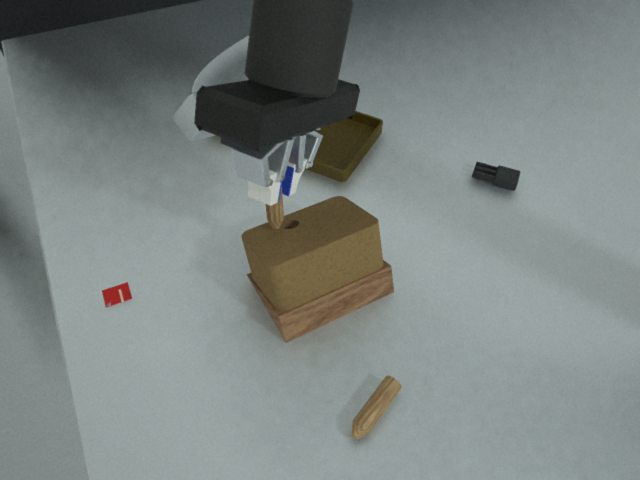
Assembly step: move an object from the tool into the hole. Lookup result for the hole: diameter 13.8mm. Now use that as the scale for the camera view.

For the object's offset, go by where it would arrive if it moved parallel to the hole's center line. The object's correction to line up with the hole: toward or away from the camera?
Away

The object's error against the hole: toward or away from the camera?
Toward

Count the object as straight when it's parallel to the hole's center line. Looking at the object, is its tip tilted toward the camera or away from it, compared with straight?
toward

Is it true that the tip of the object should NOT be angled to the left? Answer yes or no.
yes

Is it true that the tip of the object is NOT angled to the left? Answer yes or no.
no

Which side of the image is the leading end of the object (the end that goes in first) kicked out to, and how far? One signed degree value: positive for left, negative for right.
8°

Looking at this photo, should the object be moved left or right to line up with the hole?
It should be moved right.

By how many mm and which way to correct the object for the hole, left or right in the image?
11 mm right

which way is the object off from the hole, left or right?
left
